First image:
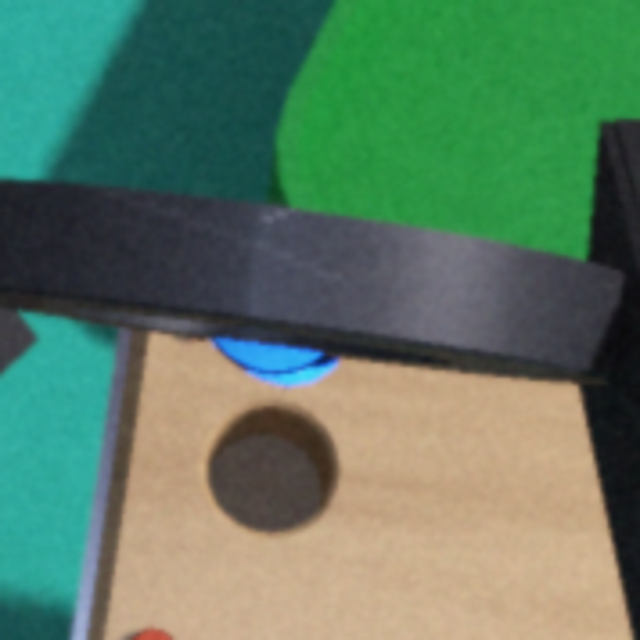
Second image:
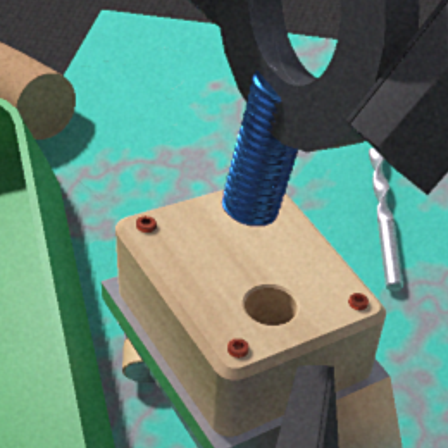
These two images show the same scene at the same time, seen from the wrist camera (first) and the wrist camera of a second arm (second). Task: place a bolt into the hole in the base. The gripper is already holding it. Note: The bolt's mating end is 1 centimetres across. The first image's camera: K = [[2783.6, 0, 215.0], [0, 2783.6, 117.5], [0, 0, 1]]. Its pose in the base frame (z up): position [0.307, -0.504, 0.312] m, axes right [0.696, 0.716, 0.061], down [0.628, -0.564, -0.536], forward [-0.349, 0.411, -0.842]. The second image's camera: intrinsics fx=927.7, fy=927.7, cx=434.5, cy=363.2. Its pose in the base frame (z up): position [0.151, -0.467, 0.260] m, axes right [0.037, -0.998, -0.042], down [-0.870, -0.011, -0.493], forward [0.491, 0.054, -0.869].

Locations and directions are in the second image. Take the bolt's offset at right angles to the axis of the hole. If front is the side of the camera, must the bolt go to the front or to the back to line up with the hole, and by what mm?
To the back, 4.8 mm.

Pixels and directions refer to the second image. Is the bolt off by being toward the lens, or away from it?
Toward the lens, 4.8 mm.

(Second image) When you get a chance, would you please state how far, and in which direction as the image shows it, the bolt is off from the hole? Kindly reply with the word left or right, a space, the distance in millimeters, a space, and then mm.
left 5.7 mm

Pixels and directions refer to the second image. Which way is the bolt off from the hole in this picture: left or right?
left

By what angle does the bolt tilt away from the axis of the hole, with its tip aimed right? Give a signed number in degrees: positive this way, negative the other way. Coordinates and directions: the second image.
-8

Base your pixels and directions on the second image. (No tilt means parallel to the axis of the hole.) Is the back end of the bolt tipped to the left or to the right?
right

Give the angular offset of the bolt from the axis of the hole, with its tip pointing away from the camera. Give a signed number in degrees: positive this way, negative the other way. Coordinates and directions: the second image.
-2
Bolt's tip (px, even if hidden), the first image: x=287, y=316
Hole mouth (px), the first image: x=269, y=468
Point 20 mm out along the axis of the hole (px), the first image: x=279, y=435
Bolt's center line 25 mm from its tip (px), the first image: x=275, y=298
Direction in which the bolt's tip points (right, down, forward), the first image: [0.05, 0.12, 0.99]
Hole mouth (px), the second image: x=271, y=304
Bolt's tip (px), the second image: x=249, y=208
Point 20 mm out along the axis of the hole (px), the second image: x=280, y=229
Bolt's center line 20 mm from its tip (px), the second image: x=277, y=111
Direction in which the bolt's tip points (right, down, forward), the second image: [-0.35, 0.64, 0.68]
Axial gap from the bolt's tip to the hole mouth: 28.0 mm
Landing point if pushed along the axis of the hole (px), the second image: x=240, y=319
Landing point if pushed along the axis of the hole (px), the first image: x=272, y=377

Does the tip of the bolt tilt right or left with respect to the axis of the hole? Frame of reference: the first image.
Right
